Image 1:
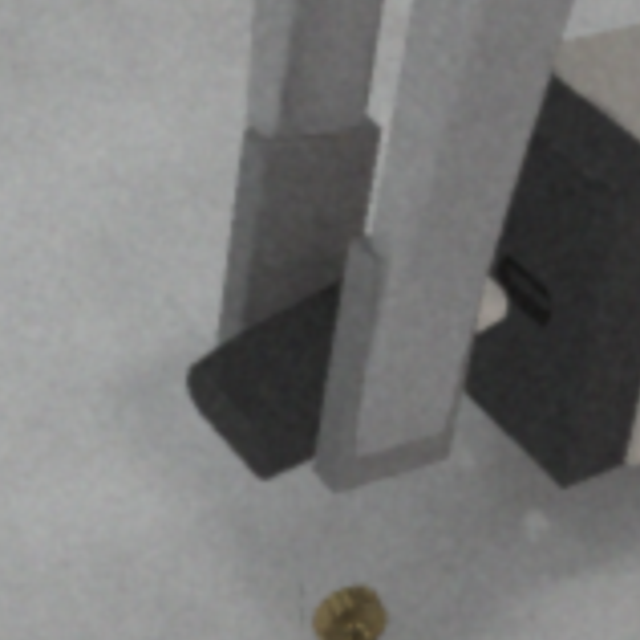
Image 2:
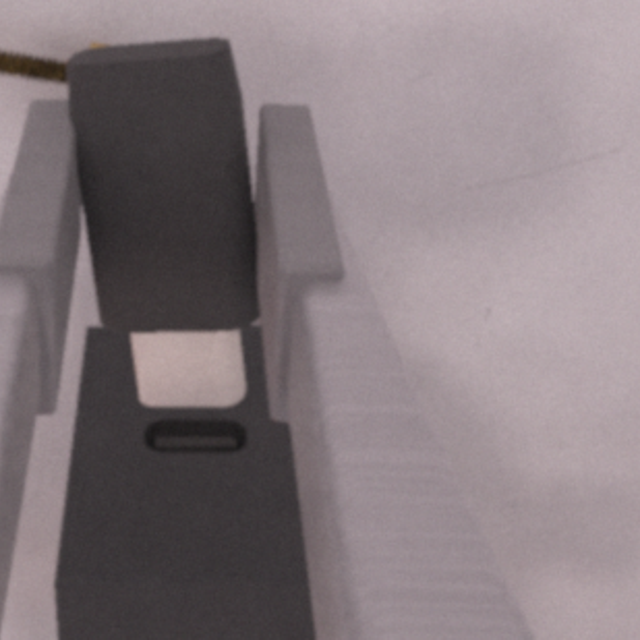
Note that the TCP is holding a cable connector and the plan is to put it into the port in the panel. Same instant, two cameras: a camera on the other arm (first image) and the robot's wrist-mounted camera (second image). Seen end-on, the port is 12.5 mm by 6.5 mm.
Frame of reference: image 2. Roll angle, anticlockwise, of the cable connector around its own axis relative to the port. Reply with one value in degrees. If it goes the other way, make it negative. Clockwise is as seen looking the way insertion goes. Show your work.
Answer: Across its leading end, its midline runs from (142, 395) to (245, 395)
Matched to the port, that would run from (140, 400) to (245, 390)
So it's rolled about 11° clockwise
=> -11

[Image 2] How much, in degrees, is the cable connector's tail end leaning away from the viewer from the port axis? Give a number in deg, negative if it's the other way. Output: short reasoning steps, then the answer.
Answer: If it were straight, the cable connector would be seen about 54° from end-on
It's seen about 63° from end-on
Its tail end leans 63 - 54 = 9° away from the viewer, so its leading end points toward the viewer
=> 9

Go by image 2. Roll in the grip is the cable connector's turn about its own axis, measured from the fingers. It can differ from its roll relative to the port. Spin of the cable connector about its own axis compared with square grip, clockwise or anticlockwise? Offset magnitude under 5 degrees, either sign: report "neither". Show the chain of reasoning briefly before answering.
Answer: Across its leading end, its midline runs from (142, 395) to (245, 395)
Square in the fingers, that would run from (140, 400) to (245, 389)
So it's rolled about 12° clockwise
=> clockwise

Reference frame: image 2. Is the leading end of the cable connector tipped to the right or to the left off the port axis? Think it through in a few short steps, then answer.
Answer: Leading end at (193, 395)
30 mm back along its center line: (160, 146)
If it were straight, that would be at (191, 158)
The difference has a component of 31.4 px to the left
At about 9.38 px/mm, that's 31.4 / 9.38 = 3.3 mm
Its tail end leans asin(3.3 / 30) = 6° that way, so its leading end points to the right
=> right

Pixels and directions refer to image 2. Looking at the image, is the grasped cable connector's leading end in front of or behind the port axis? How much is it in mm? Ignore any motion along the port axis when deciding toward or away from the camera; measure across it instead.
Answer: in front, 4.4 mm

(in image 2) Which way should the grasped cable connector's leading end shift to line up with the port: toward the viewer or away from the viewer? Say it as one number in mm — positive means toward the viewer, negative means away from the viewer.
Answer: -4.4
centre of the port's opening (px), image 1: (524, 290)
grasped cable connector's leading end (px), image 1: (477, 282)
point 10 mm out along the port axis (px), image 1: (466, 309)
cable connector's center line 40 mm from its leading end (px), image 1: (233, 419)
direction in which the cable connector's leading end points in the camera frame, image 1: [0.70, -0.37, 0.61]
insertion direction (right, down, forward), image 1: [0.75, -0.21, 0.62]
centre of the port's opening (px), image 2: (195, 435)
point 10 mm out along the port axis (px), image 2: (195, 366)
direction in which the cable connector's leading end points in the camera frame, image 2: [0.13, 0.95, 0.27]
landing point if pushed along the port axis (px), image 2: (193, 459)
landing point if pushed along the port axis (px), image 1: (530, 265)

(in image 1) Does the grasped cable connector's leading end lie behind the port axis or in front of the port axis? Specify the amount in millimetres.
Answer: in front, 3.3 mm
